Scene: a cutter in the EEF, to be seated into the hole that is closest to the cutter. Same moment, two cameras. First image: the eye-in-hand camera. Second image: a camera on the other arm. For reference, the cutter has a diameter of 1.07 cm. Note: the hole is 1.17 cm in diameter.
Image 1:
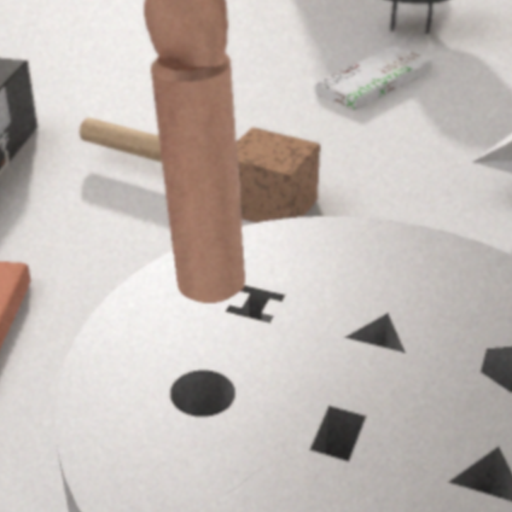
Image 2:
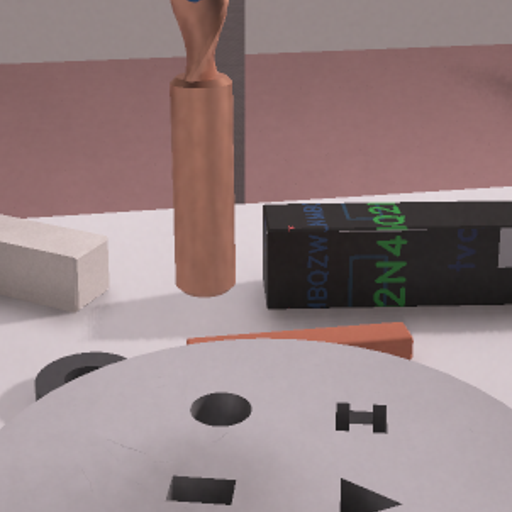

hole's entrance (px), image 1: (202, 392)
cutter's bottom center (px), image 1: (211, 286)
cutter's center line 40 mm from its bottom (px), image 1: (188, 46)
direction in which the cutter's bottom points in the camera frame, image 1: [0.10, 0.81, 0.58]
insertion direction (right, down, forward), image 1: [0.05, 0.81, 0.58]
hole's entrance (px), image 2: (221, 409)
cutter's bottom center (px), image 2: (205, 287)
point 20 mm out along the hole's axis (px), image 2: (220, 312)
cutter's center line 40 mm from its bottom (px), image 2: (200, 67)
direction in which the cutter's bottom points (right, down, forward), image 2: [0.01, 0.98, 0.21]
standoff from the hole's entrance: 26.3 mm
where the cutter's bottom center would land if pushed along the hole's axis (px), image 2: (207, 417)
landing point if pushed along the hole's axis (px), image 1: (215, 406)
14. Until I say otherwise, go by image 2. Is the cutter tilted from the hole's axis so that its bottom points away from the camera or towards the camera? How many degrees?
towards, 3°
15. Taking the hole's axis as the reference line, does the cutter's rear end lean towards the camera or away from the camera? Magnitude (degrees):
away, 3°
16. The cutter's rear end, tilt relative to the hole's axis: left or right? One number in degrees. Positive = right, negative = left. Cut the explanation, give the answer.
-1
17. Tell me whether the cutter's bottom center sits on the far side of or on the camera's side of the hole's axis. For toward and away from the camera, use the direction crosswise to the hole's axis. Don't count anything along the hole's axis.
camera's side
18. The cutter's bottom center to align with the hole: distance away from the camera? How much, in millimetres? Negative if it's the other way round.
2.9
